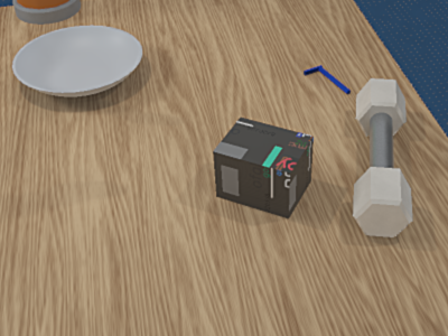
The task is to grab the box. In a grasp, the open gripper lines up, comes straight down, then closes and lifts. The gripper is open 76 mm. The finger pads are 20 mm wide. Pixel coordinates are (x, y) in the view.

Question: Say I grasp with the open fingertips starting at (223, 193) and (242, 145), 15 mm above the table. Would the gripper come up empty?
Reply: No
